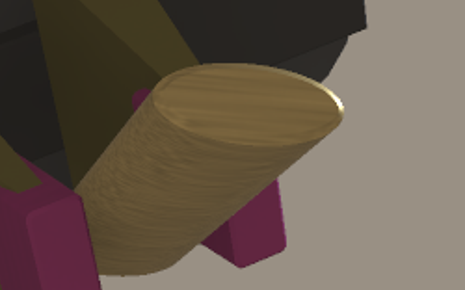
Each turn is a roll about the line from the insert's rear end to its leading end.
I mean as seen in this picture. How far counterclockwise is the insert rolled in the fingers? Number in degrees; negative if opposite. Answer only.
-26.1
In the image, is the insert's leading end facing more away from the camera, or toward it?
toward
